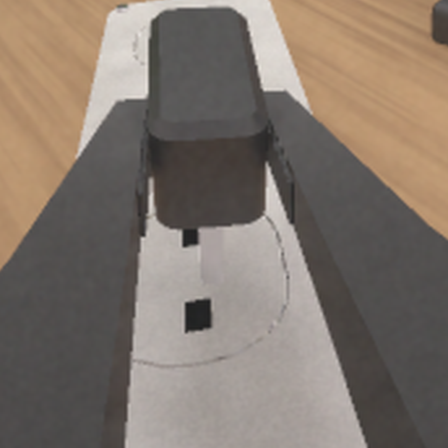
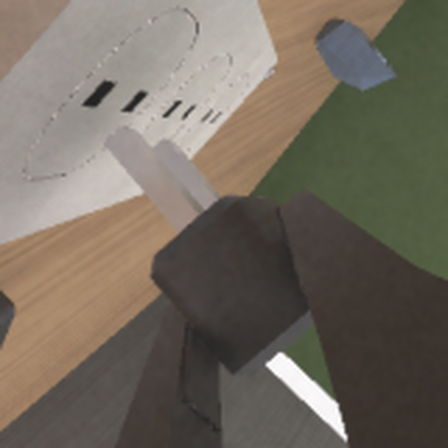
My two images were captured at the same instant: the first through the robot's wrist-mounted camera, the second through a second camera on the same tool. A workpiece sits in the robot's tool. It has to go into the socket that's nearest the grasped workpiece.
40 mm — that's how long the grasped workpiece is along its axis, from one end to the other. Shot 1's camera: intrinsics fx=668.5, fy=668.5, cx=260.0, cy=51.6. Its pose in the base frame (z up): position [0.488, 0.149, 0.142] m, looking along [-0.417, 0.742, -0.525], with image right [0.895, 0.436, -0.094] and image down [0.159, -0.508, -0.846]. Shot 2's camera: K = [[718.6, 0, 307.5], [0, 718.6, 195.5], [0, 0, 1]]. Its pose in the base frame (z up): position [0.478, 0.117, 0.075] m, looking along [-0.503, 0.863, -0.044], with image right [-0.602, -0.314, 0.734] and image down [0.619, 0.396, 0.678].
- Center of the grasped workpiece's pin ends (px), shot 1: (207, 227)
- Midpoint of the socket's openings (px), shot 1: (196, 271)
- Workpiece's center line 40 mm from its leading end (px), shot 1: (202, 58)
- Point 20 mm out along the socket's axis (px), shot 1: (179, 189)
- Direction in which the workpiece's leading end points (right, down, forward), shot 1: [-0.02, 0.85, 0.53]
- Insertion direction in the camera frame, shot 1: [0.11, 0.89, 0.43]
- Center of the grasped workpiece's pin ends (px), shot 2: (141, 140)
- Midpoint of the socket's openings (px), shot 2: (119, 98)
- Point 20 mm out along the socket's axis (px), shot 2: (212, 182)
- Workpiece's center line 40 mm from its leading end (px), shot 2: (296, 324)
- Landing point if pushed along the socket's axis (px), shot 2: (113, 115)
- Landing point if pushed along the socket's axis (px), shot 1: (212, 251)

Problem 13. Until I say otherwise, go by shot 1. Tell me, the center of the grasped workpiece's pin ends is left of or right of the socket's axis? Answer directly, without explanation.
Right

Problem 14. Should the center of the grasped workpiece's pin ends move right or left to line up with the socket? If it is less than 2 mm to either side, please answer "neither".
Left

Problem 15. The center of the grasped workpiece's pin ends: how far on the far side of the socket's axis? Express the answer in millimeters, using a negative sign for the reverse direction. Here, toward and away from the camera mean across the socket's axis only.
+4.7

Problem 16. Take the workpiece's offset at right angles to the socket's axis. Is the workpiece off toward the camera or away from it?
away

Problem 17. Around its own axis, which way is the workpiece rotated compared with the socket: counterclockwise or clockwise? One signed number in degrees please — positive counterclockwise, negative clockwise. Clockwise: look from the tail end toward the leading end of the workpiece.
0

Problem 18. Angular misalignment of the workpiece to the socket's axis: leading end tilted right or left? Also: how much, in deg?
Left, 6°

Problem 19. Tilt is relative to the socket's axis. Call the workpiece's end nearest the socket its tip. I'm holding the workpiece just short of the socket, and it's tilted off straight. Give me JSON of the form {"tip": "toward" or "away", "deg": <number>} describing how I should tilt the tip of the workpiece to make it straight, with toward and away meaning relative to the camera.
{"tip": "toward", "deg": 8}

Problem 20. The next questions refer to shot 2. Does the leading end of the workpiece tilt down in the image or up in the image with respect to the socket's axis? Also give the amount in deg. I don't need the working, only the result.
Up, 7°
